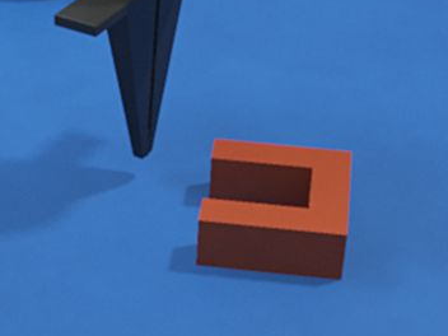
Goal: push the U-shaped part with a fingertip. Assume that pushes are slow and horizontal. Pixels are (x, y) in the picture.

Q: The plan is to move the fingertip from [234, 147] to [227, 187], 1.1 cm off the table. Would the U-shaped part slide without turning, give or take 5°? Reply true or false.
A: false
